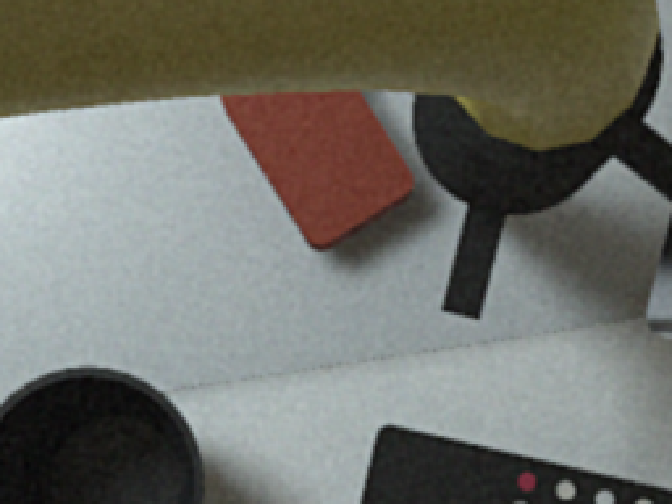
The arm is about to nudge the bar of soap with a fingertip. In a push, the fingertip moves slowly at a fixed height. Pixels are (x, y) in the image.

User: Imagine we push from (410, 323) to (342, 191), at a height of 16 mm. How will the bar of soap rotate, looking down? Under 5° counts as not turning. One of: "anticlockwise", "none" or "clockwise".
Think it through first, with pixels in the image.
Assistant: In the image, it goes mostly up.
The center of mass is at (317, 143).
The push's line passes through the center of mass.
Pushing up, through the center of mass, slides it with almost no turn.
Answer: none
